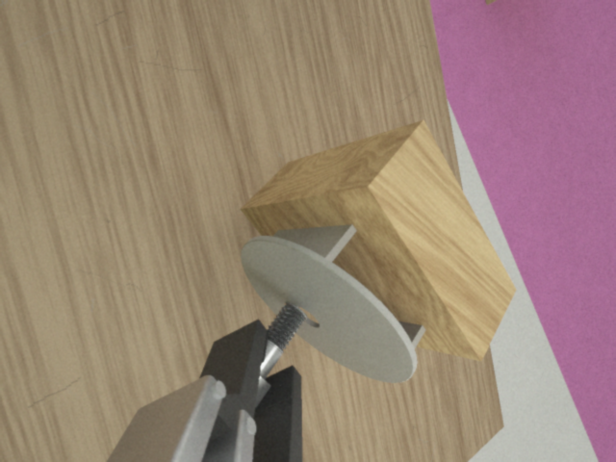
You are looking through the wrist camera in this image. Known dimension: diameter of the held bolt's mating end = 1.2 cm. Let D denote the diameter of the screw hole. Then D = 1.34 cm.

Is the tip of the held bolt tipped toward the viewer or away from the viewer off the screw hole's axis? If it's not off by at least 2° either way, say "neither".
Toward
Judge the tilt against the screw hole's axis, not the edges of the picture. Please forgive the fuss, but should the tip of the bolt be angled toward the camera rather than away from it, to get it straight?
No
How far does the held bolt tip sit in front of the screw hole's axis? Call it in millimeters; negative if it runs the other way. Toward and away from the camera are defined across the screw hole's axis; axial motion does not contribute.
2.0
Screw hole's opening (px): (306, 317)
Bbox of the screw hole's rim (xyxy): [294, 306, 319, 327]
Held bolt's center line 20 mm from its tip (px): (268, 349)
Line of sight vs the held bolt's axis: 78°
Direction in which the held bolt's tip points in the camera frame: [0.57, -0.74, 0.36]
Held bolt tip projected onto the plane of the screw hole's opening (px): (298, 308)
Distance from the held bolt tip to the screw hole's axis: 5.5 mm
